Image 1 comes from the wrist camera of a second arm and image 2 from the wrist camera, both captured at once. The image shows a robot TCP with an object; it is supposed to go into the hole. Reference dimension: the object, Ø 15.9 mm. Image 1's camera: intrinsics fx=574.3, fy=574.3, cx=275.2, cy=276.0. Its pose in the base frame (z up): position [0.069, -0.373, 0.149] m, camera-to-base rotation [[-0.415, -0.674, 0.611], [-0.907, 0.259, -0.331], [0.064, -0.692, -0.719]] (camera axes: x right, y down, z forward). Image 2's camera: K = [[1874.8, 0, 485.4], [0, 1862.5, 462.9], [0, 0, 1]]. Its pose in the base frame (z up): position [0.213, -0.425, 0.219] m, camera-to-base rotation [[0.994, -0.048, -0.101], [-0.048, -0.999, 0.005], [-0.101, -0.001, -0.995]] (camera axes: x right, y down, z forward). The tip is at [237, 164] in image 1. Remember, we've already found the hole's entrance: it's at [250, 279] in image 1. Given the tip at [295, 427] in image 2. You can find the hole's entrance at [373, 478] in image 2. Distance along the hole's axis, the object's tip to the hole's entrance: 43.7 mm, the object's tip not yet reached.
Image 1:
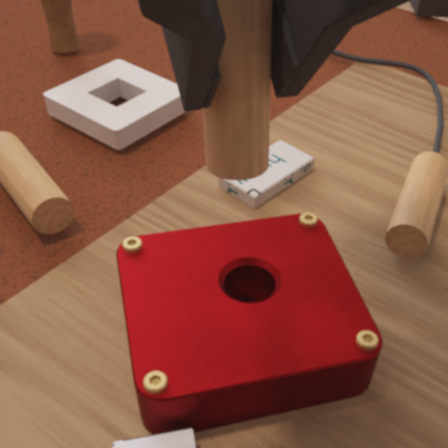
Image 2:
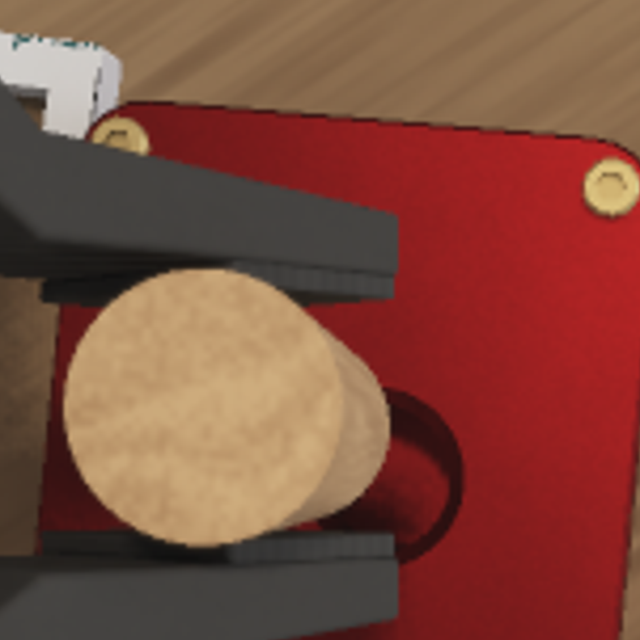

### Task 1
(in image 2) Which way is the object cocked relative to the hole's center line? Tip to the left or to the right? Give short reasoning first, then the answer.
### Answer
Tip at [295, 427]
50 mm back along its center line: [206, 407]
If it were straight, that would be at [121, 410]
The difference has a component of 84.2 px to the right
At about 16.9 px/mm, that's 84.2 / 16.9 = 5.0 mm
Its tail end leans asin(5.0 / 50) = 6° that way, so its tip points to the left
Answer: left
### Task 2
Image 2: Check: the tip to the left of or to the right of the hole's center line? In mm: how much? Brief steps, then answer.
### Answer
Tip at [295, 427], hole at [373, 478]
Gap along the axis ≈ 43.7 mm
Pushed straight in, it lands at [377, 435]
Its miss has a component of 4.3 px to the right
Scale that way ≈ 9.19 px/mm
Offset = 4.3 / 9.19 = 0.5 mm
Answer: right, 0.5 mm
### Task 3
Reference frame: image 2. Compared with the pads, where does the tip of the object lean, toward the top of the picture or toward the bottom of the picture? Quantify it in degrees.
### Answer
0 deg
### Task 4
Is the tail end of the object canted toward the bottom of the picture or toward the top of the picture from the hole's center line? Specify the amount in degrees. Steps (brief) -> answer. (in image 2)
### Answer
Tip at [295, 427]
50 mm back along its center line: [206, 407]
If it were straight, that would be at [121, 410]
The difference has a component of 2.2 px toward the top of the picture
At about 17.17 px/mm, that's 2.2 / 17.17 = 0.1 mm
Its tail end leans asin(0.1 / 50) = 0° that way
Answer: 0 deg
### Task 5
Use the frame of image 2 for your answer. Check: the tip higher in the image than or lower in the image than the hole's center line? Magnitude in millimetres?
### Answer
higher, 4.7 mm
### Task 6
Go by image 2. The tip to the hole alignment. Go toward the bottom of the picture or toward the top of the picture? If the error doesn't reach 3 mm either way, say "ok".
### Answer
down
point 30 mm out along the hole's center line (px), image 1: [253, 203]
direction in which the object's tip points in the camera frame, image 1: [-0.02, 0.76, 0.65]
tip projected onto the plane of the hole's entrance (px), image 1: [235, 281]
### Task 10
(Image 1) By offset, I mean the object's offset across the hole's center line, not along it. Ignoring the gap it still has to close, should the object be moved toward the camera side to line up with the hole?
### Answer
No
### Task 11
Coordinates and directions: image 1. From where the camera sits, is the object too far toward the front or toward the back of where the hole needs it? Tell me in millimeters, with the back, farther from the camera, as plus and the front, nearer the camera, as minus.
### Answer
-1.2 mm
